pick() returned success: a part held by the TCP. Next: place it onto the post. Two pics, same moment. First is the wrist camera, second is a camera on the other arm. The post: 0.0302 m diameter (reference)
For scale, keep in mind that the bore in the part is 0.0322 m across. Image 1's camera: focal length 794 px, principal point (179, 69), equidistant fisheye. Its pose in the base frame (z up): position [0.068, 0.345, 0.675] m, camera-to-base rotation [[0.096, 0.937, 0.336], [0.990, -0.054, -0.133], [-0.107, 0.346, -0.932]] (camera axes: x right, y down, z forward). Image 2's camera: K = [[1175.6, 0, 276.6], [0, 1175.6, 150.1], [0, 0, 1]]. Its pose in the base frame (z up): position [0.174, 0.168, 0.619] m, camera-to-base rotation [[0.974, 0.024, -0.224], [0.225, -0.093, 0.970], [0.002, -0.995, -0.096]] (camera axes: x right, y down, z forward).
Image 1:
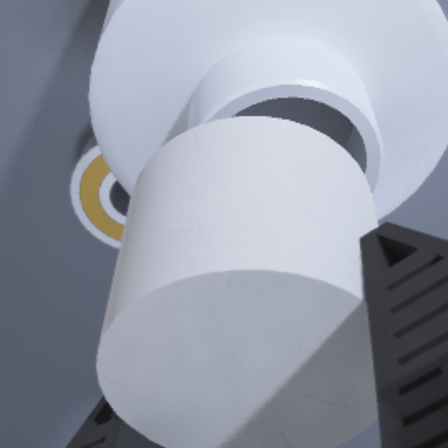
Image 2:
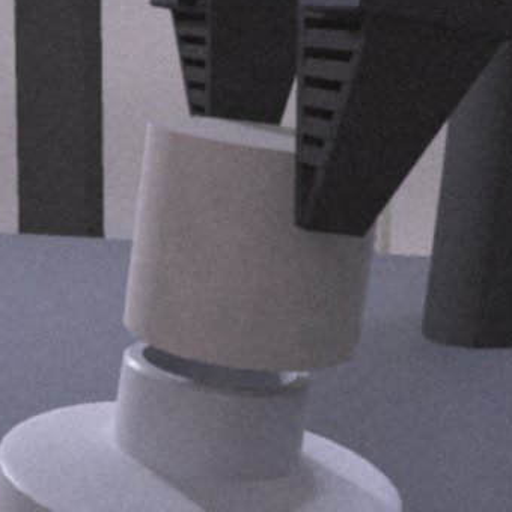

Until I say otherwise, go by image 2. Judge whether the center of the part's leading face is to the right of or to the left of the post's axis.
right
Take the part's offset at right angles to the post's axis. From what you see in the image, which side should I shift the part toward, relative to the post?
The left
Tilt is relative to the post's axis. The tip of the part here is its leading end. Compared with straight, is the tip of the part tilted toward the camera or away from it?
The tip is tilted 2° away from the camera.
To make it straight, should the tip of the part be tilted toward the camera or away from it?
The tip should be tilted 2° toward the camera.
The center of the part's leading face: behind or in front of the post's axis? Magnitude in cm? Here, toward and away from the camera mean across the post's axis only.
in front, 0.7 cm
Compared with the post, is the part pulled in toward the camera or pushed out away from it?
Pulled in
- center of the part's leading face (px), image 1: (251, 219)
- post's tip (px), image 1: (286, 167)
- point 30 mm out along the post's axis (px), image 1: (304, 310)
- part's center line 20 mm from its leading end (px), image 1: (250, 316)
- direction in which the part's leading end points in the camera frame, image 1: [0.08, -0.47, 0.88]
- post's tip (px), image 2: (219, 363)
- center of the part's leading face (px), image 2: (241, 334)
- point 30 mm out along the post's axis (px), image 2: (248, 177)
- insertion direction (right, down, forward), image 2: [-0.16, 0.98, 0.07]
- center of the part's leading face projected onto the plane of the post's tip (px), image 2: (234, 376)
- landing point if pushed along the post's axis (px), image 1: (249, 192)
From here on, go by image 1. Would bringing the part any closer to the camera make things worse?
No
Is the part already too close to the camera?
No
